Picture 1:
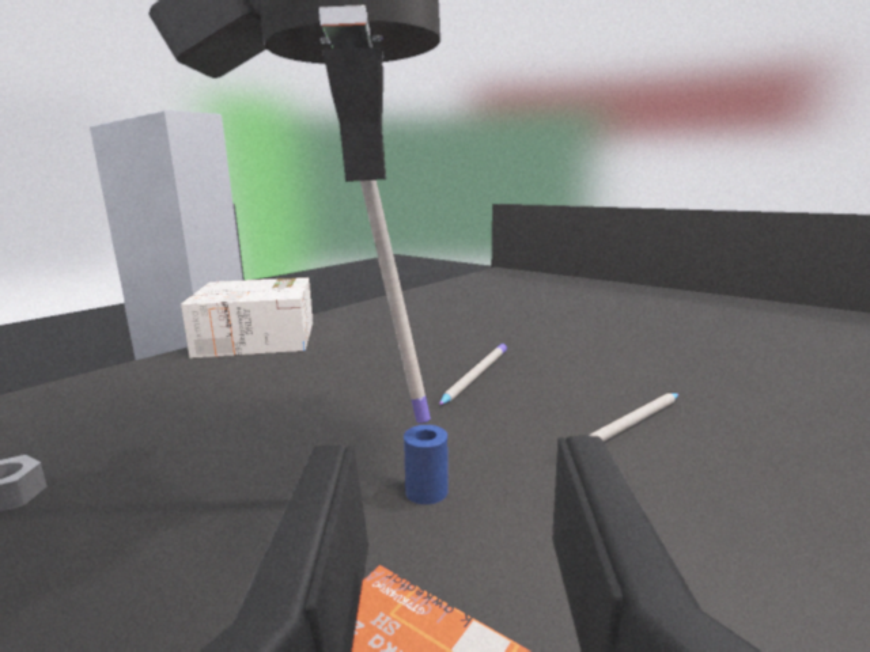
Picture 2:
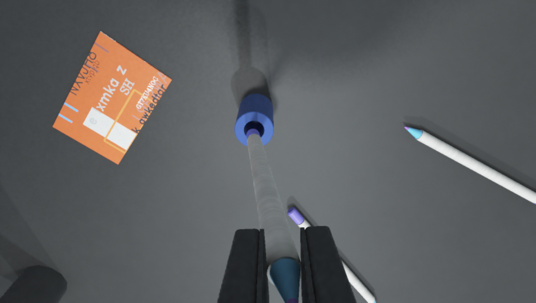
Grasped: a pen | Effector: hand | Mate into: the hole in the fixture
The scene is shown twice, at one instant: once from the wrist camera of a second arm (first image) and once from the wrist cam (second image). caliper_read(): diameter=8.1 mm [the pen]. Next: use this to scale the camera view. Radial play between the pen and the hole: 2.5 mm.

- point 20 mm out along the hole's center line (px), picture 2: x=252, y=143
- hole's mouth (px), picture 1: x=425, y=435
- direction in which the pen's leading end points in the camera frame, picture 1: [0.21, 0.96, 0.19]
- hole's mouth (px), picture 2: x=254, y=130
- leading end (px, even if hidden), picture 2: x=252, y=134
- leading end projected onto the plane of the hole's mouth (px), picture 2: x=253, y=128
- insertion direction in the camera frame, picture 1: [0.02, 0.96, 0.29]
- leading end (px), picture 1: x=423, y=421
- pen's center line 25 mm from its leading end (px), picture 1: x=413, y=379
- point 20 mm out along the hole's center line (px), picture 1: x=424, y=403
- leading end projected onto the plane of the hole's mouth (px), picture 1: x=423, y=435
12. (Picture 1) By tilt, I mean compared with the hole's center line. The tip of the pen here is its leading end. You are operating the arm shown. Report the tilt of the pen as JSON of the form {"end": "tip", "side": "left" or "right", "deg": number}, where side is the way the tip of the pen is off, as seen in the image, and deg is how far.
{"end": "tip", "side": "right", "deg": 11}
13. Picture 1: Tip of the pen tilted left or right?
Right
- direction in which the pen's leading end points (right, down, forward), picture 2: [-0.09, -0.27, 0.96]
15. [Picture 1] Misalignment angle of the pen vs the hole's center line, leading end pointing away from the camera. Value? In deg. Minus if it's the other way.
-6
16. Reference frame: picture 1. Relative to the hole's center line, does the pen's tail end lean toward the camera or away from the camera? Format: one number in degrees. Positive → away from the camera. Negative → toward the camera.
6
